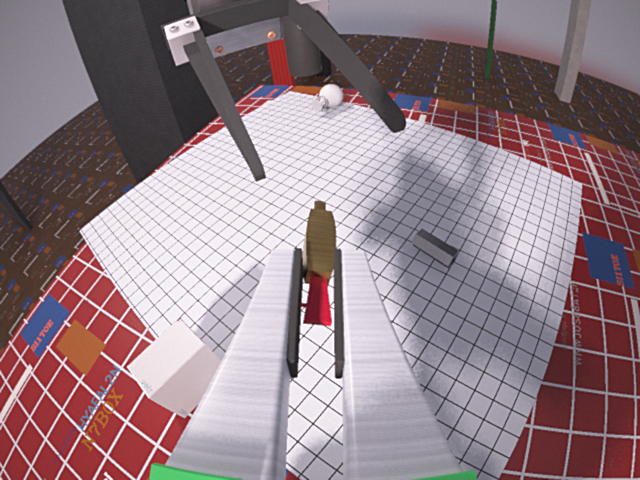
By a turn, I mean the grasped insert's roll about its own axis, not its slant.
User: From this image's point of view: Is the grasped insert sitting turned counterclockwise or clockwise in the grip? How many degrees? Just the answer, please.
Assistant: Clockwise, 10°
